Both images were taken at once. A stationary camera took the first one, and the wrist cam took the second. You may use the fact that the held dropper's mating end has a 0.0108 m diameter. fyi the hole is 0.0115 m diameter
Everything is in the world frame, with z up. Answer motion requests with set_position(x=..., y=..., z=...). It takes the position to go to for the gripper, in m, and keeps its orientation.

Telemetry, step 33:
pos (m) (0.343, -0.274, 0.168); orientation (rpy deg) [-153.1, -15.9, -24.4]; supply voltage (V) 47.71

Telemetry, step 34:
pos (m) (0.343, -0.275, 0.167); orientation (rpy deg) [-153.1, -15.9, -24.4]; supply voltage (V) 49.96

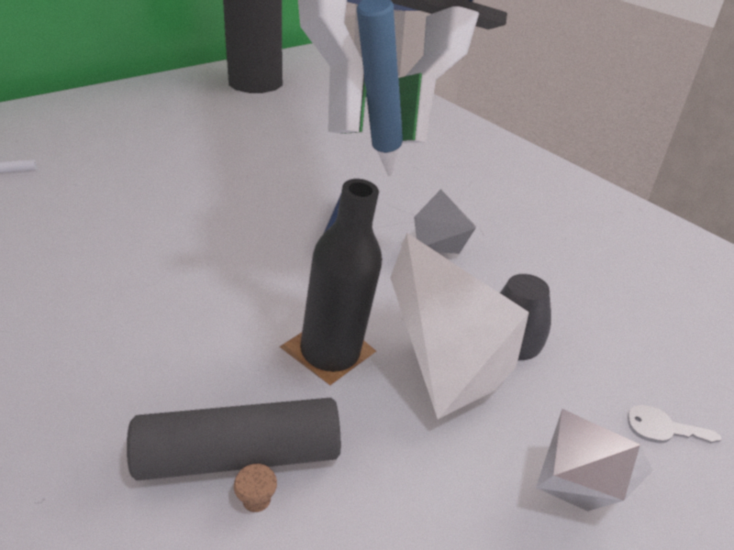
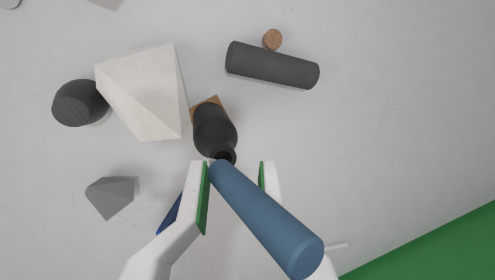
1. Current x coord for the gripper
0.343 m
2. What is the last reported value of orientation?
[-153.1, -15.9, -24.4]
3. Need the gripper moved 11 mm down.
set_position(x=0.343, y=-0.275, z=0.156)
